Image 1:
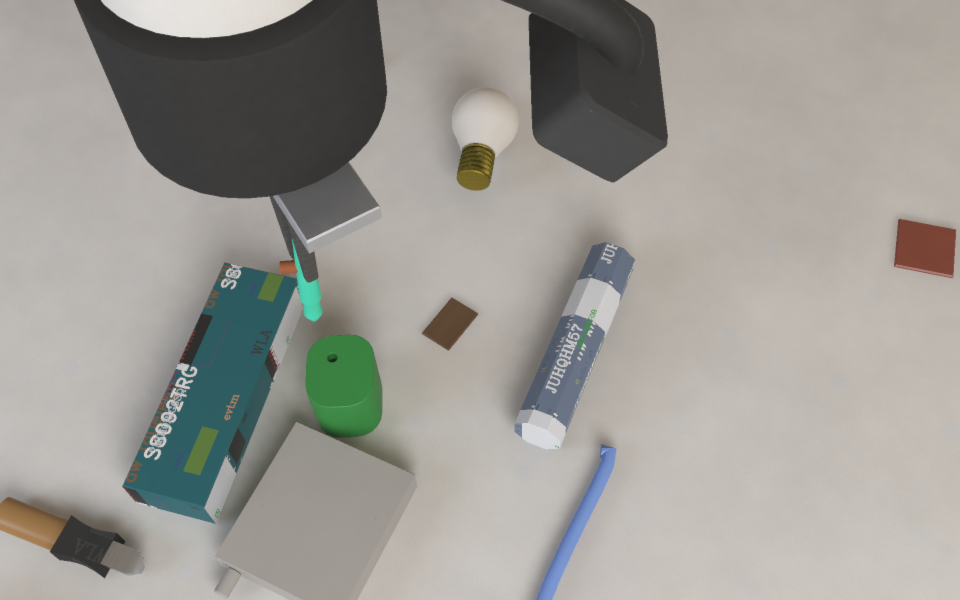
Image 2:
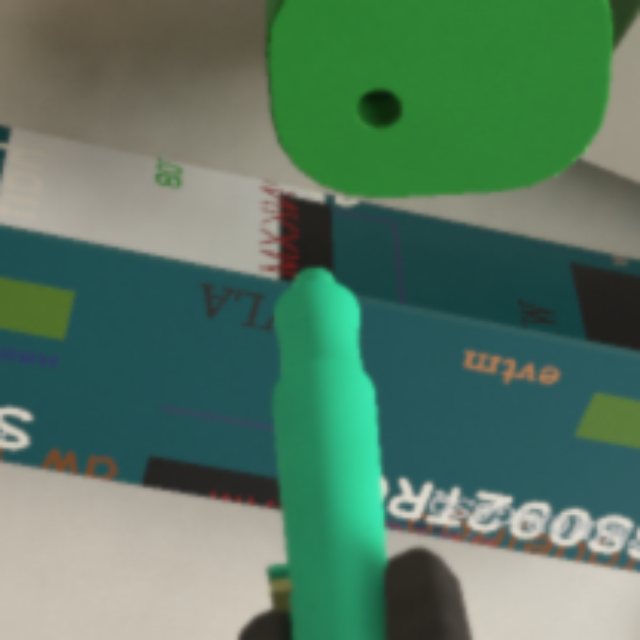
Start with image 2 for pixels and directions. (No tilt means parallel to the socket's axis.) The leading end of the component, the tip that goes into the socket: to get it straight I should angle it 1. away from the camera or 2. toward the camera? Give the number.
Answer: 2
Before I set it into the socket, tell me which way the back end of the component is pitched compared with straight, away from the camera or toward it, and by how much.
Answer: Toward the camera by 5°
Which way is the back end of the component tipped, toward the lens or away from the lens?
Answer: Toward the lens
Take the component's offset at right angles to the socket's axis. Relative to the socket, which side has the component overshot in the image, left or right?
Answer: Left
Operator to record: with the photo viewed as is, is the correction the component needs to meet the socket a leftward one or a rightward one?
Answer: Rightward
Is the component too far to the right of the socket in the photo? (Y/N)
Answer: N
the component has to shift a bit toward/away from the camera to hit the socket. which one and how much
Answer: toward, 4.2 mm
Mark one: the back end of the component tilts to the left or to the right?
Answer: right
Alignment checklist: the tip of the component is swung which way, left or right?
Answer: left
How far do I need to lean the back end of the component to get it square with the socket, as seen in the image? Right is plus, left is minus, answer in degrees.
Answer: -2°
